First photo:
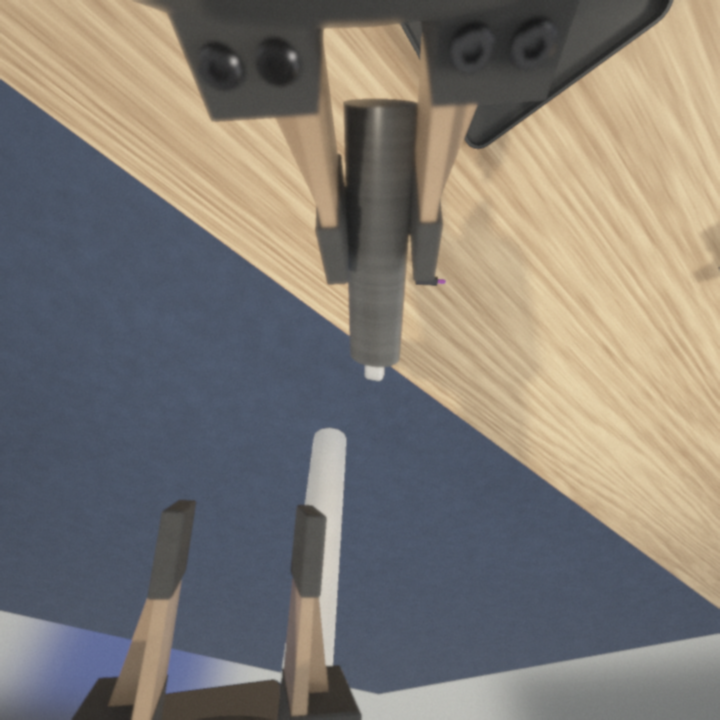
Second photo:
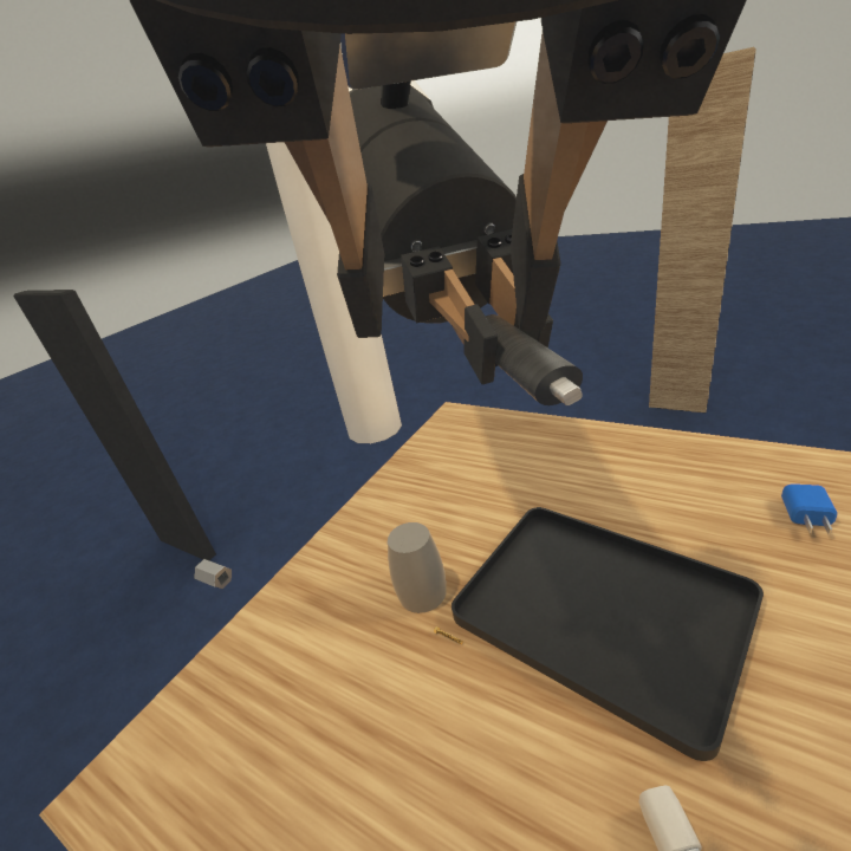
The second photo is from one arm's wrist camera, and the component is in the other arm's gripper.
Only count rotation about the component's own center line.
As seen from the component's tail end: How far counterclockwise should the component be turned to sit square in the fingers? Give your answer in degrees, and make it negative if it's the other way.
16
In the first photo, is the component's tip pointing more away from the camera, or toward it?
Away
